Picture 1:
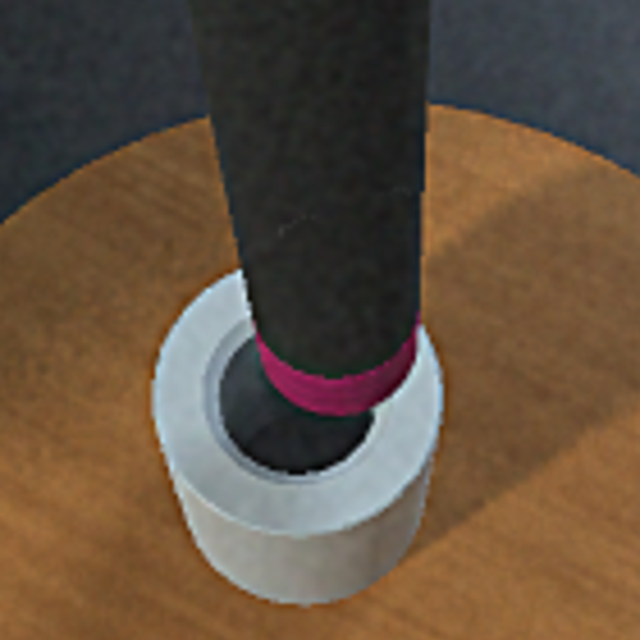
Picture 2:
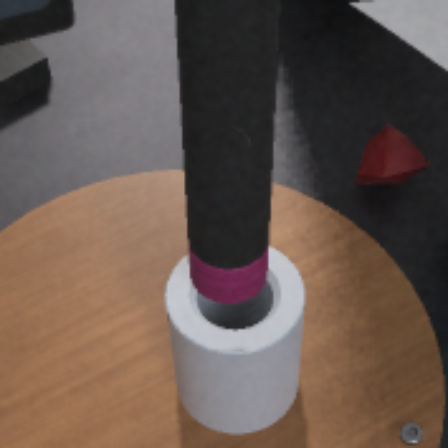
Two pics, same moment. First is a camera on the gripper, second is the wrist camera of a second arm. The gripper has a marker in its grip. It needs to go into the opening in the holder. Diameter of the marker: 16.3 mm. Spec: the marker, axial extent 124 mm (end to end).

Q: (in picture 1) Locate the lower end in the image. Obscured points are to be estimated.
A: (339, 341)
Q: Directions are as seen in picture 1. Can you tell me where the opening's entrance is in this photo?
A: (297, 392)
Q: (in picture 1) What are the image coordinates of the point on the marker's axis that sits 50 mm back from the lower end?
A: (319, 117)
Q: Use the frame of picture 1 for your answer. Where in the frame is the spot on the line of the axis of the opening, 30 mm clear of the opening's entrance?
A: (292, 293)
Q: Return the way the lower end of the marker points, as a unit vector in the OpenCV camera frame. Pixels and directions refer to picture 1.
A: [-0.13, 0.40, 0.91]
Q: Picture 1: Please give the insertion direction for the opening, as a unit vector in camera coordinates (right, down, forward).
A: [-0.16, 0.39, 0.91]
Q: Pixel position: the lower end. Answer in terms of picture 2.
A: (228, 275)
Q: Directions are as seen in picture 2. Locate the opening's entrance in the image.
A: (234, 293)
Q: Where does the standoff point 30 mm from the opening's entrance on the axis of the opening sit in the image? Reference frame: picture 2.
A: (231, 206)
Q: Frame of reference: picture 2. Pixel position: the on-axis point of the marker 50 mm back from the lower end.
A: (227, 95)
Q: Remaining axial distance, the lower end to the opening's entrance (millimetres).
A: 13.1 mm
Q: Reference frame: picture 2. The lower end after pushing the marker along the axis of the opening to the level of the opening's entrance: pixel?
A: (230, 309)
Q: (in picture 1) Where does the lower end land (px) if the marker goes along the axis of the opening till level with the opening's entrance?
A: (338, 381)
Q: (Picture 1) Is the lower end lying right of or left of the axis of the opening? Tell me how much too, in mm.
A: right, 4.4 mm
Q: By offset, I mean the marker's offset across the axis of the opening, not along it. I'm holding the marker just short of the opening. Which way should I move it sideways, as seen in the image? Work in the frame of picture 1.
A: Left.
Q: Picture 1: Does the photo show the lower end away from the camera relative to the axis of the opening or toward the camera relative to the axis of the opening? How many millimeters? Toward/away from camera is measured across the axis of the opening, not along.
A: away, 1.2 mm
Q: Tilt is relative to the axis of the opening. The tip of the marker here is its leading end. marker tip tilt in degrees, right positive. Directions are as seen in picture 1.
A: 2
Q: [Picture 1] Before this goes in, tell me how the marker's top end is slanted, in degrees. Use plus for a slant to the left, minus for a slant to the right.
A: +2°
